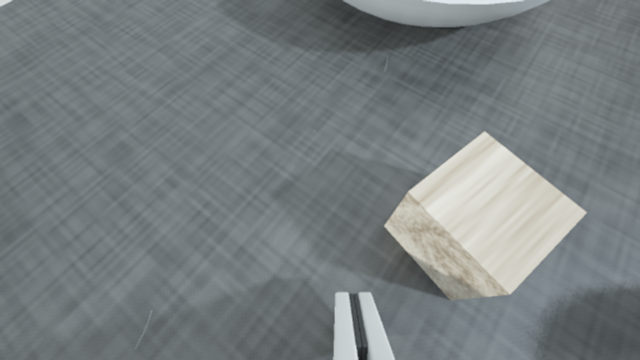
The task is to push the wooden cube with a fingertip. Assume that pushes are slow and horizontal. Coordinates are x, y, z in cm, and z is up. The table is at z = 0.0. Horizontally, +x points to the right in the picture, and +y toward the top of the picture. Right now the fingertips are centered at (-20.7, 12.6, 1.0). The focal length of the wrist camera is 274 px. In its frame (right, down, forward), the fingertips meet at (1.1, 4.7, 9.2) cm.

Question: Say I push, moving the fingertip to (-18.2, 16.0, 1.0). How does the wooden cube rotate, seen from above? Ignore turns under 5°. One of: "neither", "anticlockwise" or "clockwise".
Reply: clockwise
